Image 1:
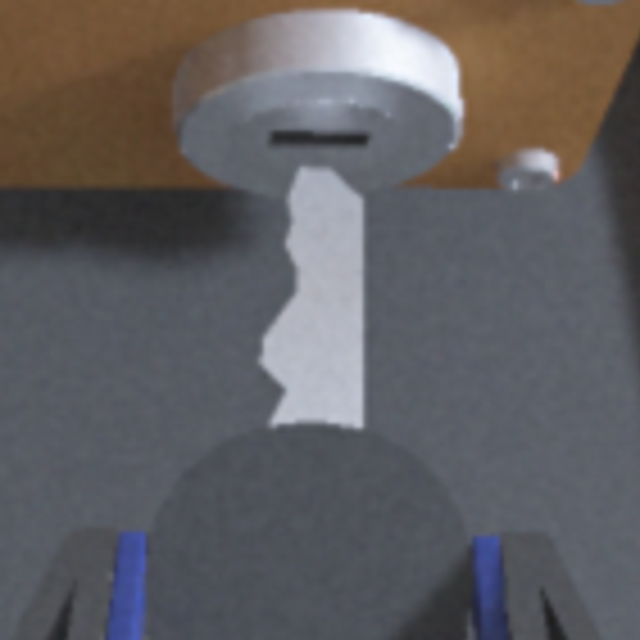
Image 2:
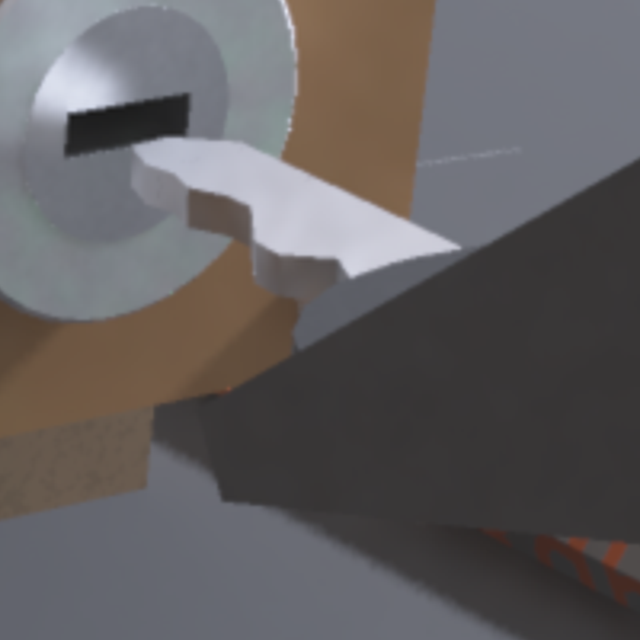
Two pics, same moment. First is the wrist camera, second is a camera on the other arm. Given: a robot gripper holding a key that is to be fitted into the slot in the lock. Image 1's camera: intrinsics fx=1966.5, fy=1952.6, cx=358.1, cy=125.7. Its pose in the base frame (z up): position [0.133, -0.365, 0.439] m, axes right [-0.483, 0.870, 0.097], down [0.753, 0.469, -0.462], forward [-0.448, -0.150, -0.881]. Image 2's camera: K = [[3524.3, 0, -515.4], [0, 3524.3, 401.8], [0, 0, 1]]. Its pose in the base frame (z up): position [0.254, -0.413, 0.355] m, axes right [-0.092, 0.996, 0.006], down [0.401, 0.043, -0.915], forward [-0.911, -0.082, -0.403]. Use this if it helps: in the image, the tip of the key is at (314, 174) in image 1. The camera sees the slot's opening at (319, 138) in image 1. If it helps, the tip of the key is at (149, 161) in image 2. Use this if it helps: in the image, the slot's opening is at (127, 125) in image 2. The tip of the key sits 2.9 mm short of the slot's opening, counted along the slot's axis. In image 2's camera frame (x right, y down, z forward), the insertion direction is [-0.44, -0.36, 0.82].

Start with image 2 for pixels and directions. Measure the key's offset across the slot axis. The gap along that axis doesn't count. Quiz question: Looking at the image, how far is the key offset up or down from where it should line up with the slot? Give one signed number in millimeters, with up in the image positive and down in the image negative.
-1.3 mm
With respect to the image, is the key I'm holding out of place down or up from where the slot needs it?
down
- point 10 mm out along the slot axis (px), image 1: (323, 243)
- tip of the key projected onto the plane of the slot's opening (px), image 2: (119, 145)
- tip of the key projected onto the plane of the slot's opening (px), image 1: (313, 144)
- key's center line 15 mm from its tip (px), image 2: (306, 240)
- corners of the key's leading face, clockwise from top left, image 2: (130, 145), (167, 137), (167, 176), (130, 185)
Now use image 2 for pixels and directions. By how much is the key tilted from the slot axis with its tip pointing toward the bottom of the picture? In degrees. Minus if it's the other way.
0
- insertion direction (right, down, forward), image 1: [-0.04, -0.89, 0.46]
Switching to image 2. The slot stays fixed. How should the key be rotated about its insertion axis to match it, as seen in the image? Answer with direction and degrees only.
clockwise 4 degrees
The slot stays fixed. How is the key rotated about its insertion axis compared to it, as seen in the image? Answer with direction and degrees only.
counterclockwise 4 degrees
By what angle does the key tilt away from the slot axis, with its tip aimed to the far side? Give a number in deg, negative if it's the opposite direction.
3
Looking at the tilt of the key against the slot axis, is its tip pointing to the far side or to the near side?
far side
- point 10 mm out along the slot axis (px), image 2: (234, 179)
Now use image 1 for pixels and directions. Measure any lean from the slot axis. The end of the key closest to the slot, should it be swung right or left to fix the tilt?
It should be swung left.
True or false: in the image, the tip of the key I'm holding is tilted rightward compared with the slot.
True
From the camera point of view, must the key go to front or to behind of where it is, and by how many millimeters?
To front, 1.2 mm
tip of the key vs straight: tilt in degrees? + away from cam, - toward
+2°
